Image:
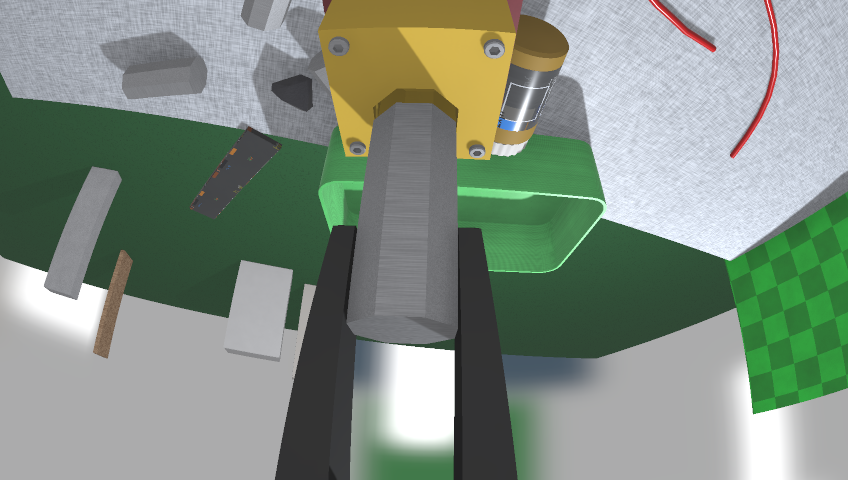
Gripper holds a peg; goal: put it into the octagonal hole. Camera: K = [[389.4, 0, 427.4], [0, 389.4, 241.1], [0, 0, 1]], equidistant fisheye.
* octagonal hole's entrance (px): x=415, y=120
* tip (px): x=414, y=132
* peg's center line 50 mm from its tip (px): x=406, y=271
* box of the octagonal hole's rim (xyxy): [373, 88, 458, 147]
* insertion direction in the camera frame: [0.03, -0.88, 0.47]
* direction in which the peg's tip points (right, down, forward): [0.03, -0.88, 0.47]
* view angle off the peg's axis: 46°
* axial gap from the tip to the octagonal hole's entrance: 4 mm
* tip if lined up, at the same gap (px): x=415, y=128
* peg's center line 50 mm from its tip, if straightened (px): x=406, y=271
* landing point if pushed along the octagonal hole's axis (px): x=415, y=124

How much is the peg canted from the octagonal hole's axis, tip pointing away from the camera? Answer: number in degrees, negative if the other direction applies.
0

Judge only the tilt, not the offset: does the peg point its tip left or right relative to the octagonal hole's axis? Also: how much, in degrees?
0°

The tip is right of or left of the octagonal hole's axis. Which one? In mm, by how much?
0 mm

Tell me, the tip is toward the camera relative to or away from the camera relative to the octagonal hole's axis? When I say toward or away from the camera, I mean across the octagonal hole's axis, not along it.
away
